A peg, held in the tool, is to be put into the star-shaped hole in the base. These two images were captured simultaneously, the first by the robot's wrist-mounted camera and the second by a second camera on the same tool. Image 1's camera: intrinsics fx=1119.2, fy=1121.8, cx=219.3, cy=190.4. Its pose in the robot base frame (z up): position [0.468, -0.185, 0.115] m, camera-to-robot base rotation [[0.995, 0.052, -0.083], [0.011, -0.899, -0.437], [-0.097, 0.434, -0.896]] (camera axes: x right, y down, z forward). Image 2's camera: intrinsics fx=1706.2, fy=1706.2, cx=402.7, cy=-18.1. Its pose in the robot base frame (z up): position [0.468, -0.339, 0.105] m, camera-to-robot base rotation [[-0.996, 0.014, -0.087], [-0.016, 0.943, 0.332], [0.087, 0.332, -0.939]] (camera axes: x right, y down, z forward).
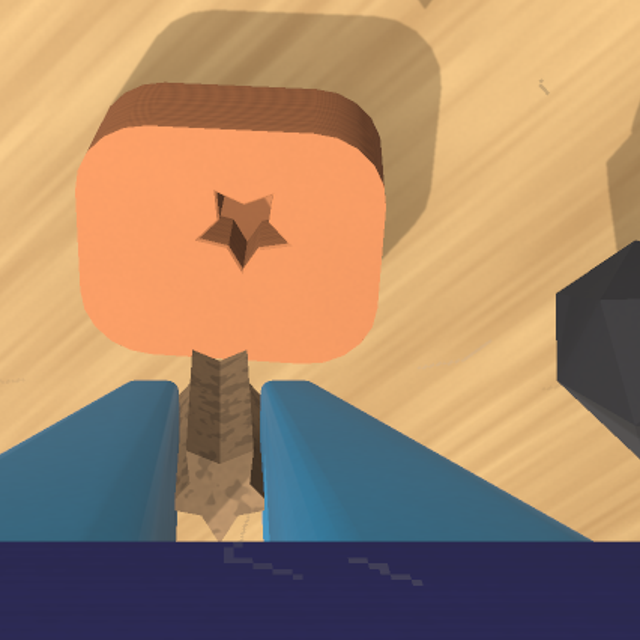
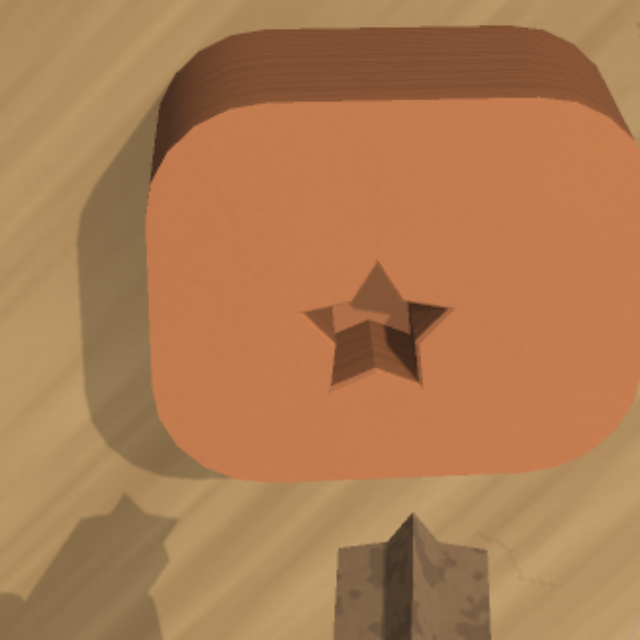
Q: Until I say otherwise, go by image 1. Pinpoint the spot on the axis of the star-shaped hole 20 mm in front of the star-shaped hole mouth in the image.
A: (231, 302)

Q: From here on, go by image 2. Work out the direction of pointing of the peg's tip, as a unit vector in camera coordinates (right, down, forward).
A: [0.01, -0.52, 0.85]

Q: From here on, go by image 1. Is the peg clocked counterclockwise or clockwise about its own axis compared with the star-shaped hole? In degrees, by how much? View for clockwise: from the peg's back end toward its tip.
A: 1° counterclockwise

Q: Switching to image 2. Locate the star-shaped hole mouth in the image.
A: (375, 333)

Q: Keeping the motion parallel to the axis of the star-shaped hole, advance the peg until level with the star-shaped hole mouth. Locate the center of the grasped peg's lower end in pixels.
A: (376, 310)

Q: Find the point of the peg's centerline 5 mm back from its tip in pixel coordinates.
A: (412, 626)

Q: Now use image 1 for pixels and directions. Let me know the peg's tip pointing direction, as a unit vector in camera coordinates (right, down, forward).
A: [0.00, -0.24, 0.97]

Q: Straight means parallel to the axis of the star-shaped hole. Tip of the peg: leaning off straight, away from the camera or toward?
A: Away

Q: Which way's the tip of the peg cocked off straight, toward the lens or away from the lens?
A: Away

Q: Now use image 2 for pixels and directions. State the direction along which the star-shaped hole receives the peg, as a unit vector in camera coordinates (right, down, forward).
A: [-0.09, -0.33, 0.94]

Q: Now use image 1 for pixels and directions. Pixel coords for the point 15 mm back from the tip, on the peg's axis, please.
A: (219, 444)

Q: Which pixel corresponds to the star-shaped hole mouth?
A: (243, 228)

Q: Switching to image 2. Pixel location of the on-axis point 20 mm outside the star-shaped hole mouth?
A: (394, 468)

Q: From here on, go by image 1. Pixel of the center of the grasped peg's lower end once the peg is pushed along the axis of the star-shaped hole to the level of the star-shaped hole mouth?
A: (243, 243)

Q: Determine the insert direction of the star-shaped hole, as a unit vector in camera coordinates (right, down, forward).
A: [0.10, -0.43, 0.90]

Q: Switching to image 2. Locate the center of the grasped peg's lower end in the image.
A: (412, 565)

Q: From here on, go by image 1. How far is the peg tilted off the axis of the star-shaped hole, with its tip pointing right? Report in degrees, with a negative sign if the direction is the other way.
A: -4

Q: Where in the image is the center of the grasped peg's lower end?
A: (219, 384)

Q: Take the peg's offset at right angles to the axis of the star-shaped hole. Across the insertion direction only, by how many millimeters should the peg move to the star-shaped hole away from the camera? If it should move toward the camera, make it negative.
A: -2.3 mm

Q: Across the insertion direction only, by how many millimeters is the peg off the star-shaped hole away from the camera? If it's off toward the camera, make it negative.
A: +2.3 mm
